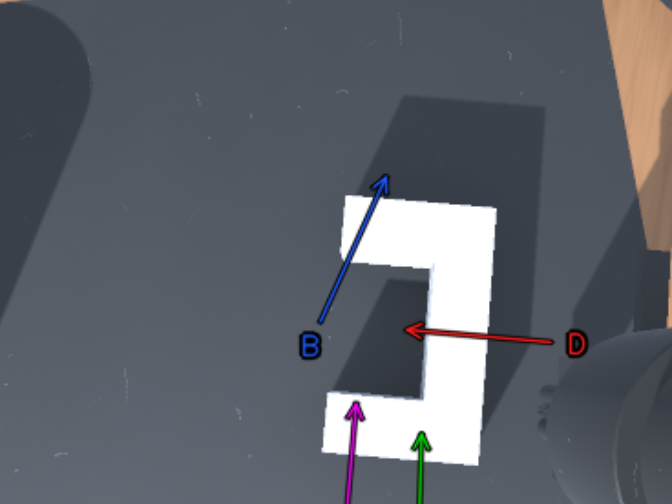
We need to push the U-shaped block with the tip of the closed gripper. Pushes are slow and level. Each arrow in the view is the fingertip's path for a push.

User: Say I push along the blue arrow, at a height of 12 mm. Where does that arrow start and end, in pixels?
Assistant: From (320, 322) to (385, 177)

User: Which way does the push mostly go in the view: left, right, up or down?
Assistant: up

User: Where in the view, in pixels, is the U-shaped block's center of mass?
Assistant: (423, 331)

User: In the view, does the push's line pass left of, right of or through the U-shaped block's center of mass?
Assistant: Left of it

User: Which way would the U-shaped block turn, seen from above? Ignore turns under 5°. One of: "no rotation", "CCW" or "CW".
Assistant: CW
